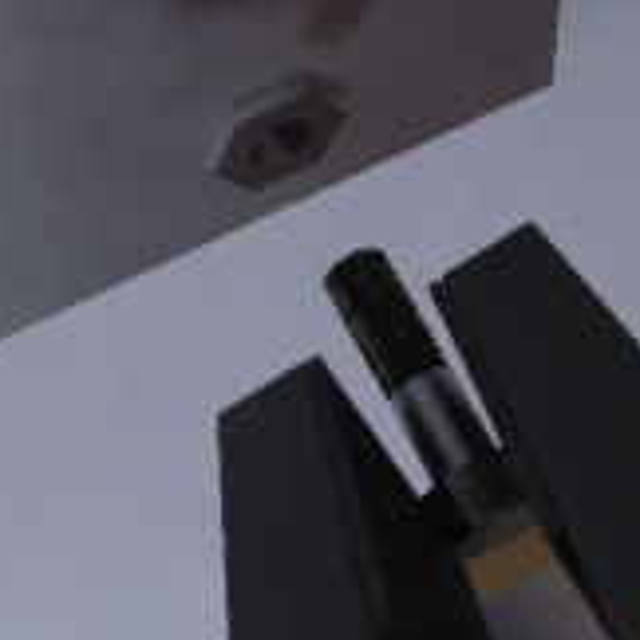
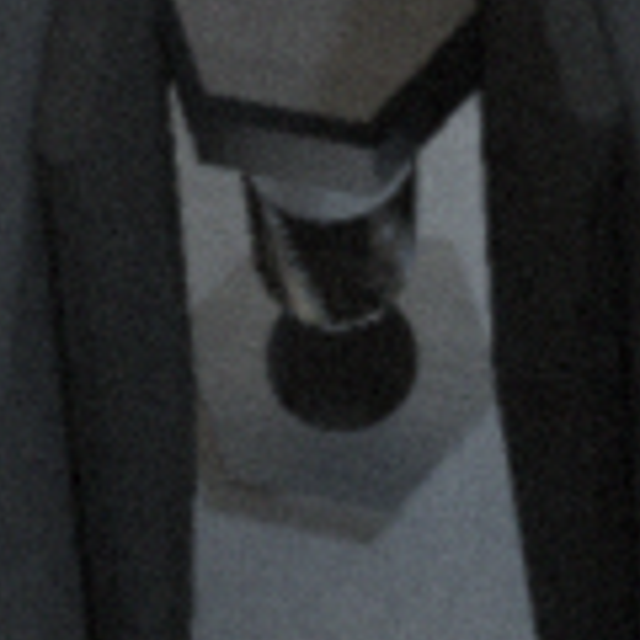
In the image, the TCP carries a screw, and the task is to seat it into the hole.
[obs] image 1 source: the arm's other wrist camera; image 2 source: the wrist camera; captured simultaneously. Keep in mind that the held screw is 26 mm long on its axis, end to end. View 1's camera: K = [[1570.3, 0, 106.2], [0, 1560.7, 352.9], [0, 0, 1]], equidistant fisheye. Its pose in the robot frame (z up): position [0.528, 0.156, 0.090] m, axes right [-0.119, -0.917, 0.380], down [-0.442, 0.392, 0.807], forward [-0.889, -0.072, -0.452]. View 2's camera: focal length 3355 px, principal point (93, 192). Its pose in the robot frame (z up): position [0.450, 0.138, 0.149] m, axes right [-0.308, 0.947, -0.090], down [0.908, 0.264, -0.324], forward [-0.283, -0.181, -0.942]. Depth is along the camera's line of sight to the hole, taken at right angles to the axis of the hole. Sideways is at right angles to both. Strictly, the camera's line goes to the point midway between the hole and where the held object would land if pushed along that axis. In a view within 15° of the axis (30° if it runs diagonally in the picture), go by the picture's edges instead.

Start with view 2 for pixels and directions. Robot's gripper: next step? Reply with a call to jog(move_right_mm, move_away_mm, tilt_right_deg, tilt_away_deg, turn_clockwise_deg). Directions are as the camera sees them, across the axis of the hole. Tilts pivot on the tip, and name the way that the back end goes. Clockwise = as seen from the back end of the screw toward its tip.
jog(0.0, 0.0, 0, 0, 0)
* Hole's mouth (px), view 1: (280, 143)
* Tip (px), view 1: (352, 267)
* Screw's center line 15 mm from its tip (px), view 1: (437, 416)
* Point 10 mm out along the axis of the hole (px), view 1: (332, 231)
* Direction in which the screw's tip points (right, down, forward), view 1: [-0.38, -0.81, 0.45]
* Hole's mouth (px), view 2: (341, 357)
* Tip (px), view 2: (335, 252)
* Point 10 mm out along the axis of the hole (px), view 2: (336, 283)
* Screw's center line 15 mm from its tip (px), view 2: (324, 106)
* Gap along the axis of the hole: 13.8 mm
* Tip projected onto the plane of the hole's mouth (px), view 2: (342, 358)
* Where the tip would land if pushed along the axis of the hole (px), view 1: (280, 143)

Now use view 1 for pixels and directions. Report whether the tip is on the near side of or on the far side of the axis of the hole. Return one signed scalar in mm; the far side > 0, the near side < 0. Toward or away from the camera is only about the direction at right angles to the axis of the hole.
0.0

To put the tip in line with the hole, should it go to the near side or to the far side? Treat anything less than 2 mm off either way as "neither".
neither
